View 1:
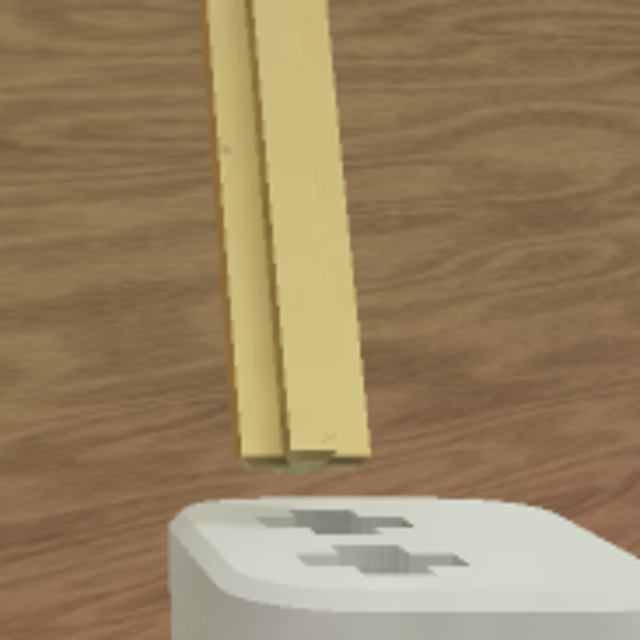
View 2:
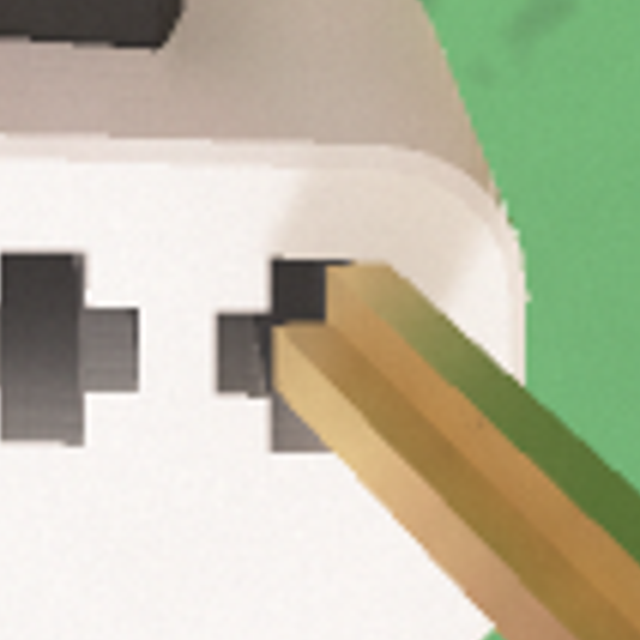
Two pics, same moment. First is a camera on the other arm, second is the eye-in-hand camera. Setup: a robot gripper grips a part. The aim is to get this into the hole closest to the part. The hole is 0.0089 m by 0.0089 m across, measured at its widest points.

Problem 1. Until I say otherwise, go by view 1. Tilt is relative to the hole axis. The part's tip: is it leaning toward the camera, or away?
toward

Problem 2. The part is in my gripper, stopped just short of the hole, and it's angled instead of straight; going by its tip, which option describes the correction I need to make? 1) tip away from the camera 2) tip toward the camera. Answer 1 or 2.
1

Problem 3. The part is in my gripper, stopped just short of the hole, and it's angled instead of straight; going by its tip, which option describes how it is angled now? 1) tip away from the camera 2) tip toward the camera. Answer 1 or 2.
2

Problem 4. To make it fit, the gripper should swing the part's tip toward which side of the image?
Left

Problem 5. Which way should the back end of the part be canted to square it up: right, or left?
It should be canted right.

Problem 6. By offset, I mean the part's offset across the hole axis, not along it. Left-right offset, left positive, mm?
1.8 mm

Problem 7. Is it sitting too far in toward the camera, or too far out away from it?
Too far out away from it
